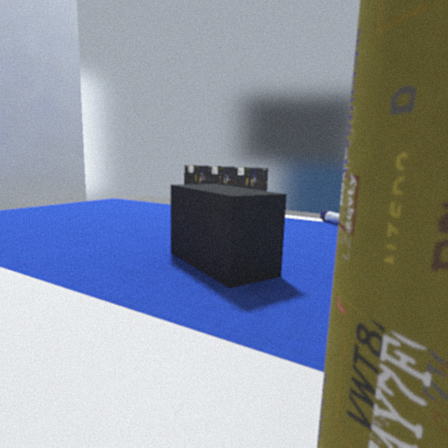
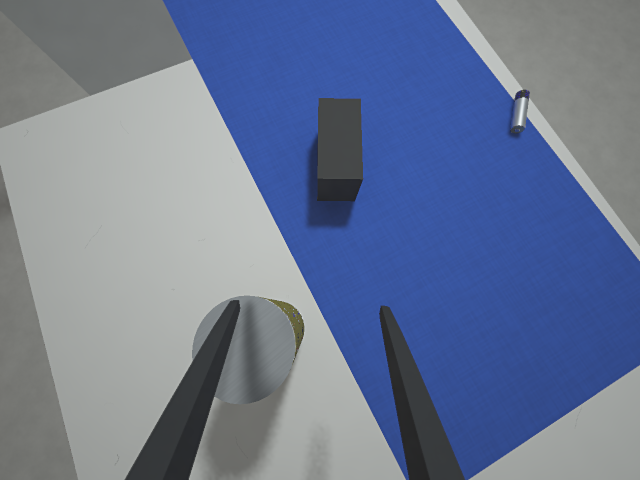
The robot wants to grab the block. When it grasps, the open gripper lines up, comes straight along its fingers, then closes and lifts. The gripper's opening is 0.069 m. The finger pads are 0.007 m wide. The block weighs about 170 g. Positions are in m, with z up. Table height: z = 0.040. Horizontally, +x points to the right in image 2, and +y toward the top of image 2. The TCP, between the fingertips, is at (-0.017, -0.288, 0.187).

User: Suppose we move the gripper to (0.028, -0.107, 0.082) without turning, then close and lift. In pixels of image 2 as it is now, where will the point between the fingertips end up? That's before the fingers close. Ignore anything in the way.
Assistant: (358, 122)

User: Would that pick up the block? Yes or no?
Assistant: No
